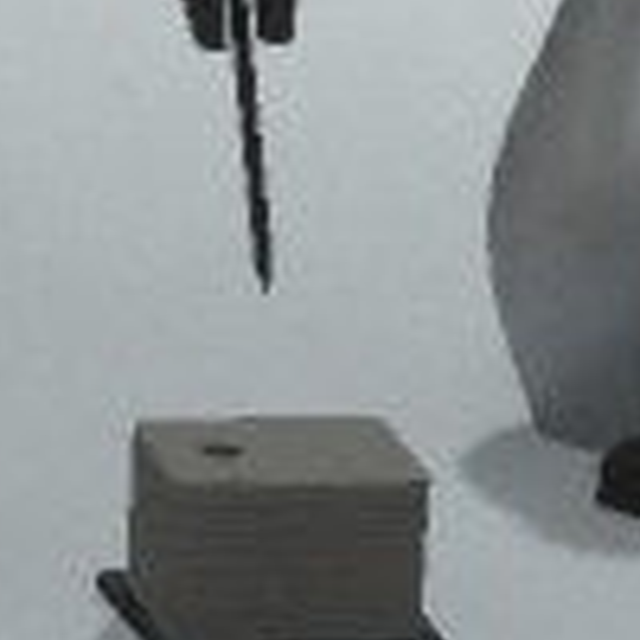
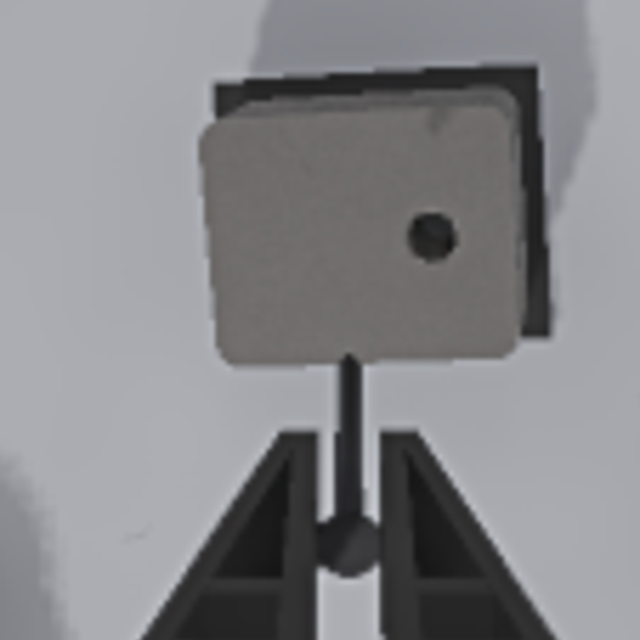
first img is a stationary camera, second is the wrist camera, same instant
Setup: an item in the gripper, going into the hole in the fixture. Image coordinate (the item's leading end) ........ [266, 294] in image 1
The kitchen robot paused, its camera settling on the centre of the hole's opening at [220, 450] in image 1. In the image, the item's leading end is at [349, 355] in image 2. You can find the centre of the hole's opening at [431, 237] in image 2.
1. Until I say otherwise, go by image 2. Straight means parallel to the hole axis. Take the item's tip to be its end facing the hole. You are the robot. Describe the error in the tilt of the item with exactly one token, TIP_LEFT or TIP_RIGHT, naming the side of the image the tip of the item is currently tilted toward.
TIP_LEFT
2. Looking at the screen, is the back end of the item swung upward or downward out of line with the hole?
downward
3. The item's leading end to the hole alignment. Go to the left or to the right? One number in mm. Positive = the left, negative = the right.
-6.0
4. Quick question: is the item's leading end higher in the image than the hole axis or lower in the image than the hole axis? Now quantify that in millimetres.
lower, 8.4 mm
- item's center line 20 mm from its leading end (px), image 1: [250, 126]
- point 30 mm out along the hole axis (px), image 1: [233, 203]
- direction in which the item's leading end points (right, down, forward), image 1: [0.08, 0.95, 0.29]
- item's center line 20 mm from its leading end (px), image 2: [349, 440]
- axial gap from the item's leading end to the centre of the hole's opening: 16.8 mm
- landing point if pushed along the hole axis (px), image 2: [371, 316]
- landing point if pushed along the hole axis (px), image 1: [259, 429]
